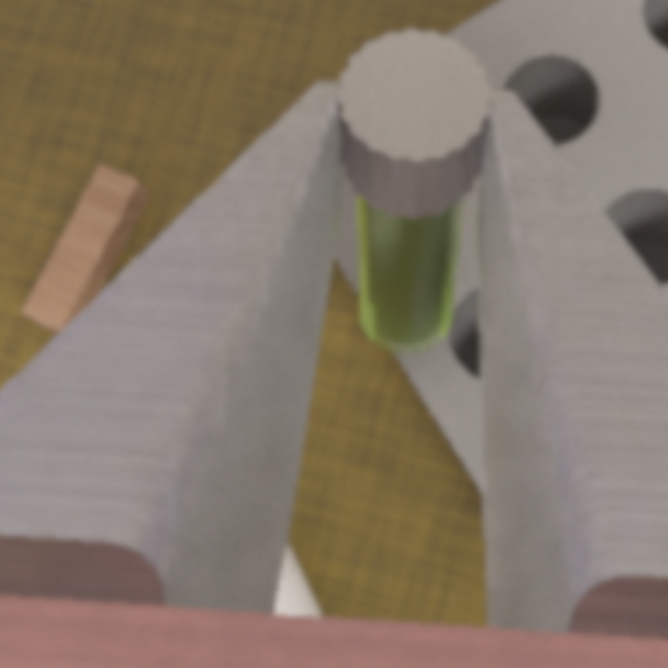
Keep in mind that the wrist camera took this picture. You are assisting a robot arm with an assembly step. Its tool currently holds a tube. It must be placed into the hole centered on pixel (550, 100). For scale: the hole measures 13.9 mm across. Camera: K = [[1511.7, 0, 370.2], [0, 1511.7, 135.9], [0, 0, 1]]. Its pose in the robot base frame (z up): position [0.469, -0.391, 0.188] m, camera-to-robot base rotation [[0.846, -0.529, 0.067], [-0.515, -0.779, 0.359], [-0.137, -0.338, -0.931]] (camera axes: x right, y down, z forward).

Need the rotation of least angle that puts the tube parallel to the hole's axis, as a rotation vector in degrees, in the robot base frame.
[4, -11, 0]
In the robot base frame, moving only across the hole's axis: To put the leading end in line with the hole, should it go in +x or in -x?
+x
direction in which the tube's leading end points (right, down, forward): [0.01, 0.49, 0.87]
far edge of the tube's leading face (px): (397, 276)
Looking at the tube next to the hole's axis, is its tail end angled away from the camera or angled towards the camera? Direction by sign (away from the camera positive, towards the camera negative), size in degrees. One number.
8
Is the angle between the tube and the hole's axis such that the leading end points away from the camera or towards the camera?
towards
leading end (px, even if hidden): (406, 313)
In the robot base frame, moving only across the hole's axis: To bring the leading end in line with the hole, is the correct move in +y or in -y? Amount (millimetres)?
15.9 mm +y
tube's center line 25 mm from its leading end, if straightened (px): (381, 264)
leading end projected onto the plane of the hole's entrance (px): (409, 320)
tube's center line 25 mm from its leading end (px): (409, 231)
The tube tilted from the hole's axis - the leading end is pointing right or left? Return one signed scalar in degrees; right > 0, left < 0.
-9
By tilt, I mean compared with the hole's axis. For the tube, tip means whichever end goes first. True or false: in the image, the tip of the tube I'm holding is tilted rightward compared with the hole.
False
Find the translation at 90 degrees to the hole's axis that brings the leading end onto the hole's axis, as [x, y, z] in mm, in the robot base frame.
[33.3, 15.9, 0.0]
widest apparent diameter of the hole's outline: 99 px
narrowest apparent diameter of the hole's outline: 91 px
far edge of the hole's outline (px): (538, 56)
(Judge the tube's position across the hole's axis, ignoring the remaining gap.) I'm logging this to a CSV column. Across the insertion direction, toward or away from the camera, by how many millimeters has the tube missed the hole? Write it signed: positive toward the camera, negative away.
26.4
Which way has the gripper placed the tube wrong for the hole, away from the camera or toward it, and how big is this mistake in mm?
Toward the camera, 26.4 mm.
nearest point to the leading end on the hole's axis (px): (549, 89)
